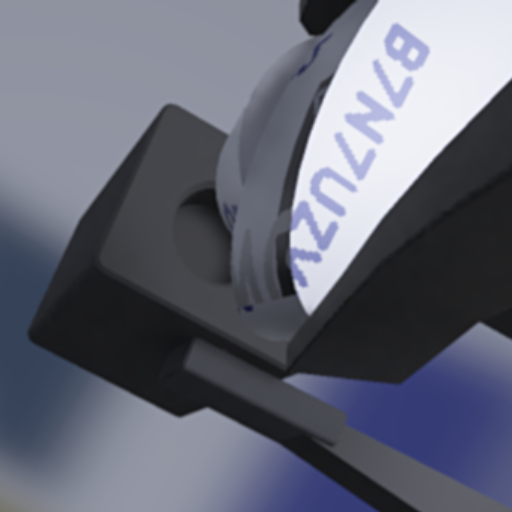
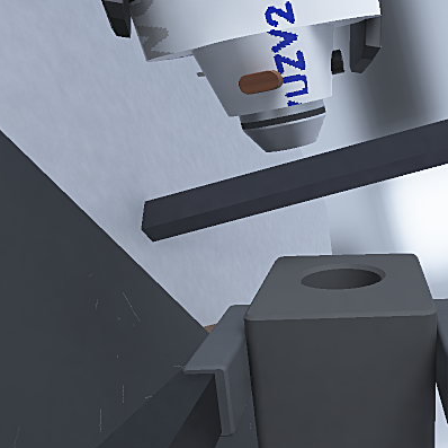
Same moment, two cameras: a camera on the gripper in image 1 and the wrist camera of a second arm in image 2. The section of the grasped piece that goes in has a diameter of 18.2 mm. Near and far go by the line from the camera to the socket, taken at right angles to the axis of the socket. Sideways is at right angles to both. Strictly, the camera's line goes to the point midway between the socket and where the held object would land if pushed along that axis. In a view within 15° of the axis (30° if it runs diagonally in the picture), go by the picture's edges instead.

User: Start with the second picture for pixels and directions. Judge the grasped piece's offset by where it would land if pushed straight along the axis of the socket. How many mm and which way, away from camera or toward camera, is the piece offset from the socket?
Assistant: 5.6 mm away from the camera.
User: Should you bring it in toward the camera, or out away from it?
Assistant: In toward the camera
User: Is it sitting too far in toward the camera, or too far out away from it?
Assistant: Too far out away from it
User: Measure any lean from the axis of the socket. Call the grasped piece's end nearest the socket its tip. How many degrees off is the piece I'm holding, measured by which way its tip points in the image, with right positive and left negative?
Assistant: 10.4°
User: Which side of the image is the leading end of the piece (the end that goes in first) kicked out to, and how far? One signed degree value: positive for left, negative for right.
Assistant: -10.4°
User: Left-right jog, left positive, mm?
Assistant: -9.4 mm
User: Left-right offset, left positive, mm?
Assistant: 9.4 mm
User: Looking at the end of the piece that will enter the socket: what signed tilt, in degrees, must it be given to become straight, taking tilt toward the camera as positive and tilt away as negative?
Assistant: 2.6°
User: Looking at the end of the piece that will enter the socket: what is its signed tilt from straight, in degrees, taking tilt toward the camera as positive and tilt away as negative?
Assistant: -2.6°
